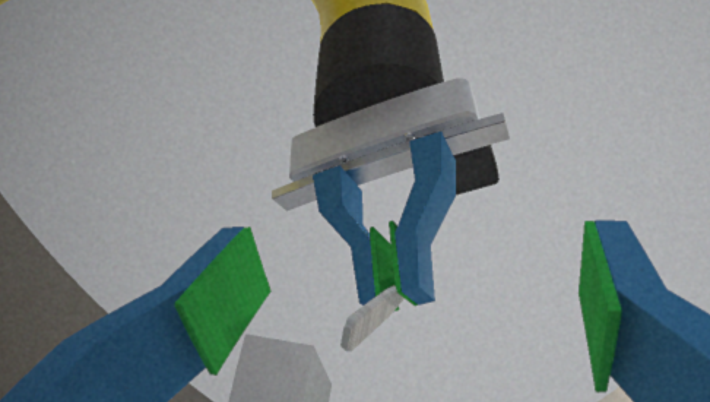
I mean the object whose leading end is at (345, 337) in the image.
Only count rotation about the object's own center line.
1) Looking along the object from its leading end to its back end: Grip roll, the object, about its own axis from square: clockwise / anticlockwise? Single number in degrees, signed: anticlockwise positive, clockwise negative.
-32
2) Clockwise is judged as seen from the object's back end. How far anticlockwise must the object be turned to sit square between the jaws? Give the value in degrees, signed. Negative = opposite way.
-32
